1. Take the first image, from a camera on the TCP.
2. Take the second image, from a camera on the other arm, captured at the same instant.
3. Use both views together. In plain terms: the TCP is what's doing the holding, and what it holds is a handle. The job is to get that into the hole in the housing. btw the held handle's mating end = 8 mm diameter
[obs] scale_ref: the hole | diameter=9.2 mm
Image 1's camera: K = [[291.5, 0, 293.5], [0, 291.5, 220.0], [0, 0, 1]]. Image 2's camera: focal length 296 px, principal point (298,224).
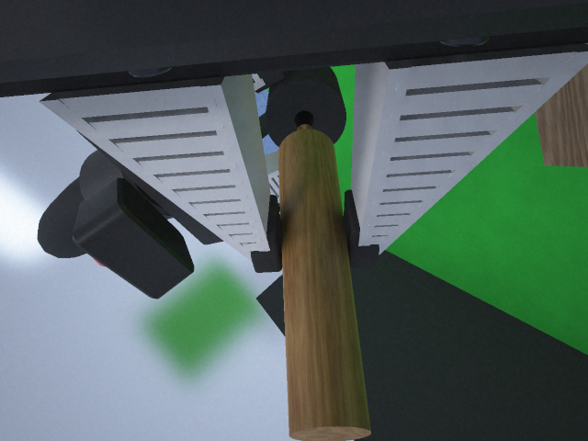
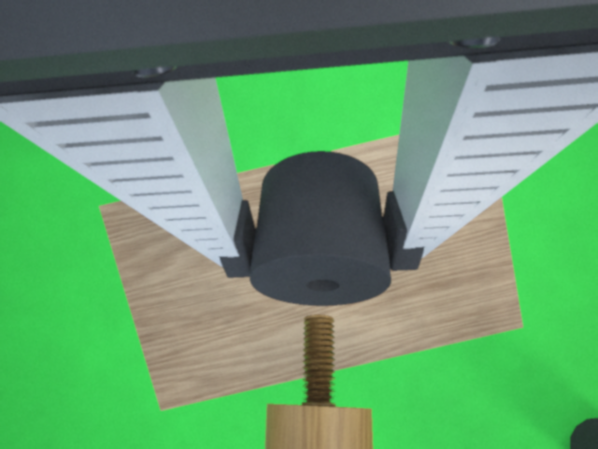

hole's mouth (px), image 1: (304,120)
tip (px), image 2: (319,318)
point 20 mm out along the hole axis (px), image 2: (323,366)
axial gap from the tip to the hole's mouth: 9 mm
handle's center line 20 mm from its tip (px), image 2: (318,410)
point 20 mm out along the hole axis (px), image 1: (305,142)
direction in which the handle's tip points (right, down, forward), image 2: [0.04, -0.86, 0.51]
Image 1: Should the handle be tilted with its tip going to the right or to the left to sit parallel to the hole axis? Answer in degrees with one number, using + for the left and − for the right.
-1
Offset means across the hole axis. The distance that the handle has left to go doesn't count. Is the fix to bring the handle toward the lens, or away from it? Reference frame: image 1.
Toward the lens, 1 mm.
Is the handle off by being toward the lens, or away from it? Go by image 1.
Away from the lens, 1 mm.
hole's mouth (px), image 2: (322,285)
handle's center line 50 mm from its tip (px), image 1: (310,207)
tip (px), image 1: (304,131)
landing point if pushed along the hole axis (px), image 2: (318,284)
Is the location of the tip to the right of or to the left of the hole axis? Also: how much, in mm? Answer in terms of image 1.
0 mm
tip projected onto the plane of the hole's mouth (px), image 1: (304,122)
